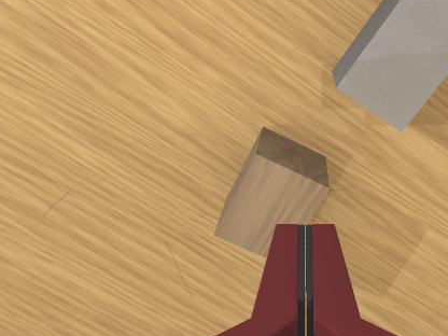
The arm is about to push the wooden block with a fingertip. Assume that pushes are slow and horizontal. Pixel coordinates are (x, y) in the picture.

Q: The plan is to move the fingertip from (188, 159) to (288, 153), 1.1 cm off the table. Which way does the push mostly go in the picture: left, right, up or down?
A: right

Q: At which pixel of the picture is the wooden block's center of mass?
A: (273, 193)

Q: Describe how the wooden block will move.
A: It slides, and turns clockwise by about 45° (seen from above).
